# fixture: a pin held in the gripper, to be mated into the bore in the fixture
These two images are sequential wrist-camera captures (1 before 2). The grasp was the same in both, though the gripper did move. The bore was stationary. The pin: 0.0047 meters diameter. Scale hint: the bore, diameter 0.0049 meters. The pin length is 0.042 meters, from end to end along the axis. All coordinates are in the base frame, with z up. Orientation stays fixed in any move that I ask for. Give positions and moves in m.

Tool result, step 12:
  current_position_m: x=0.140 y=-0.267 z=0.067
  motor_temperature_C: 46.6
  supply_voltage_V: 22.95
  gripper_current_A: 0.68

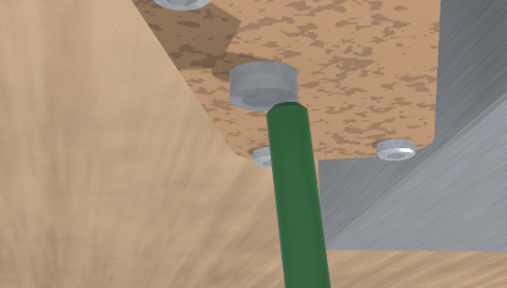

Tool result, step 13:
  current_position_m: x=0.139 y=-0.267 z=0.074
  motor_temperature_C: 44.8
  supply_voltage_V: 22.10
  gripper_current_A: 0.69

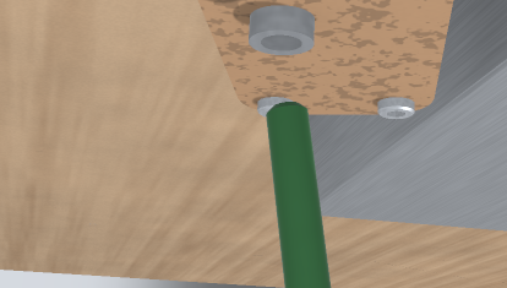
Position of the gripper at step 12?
x=0.140 y=-0.267 z=0.067
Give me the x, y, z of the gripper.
x=0.139 y=-0.267 z=0.074
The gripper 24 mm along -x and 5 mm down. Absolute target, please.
x=0.115 y=-0.267 z=0.069
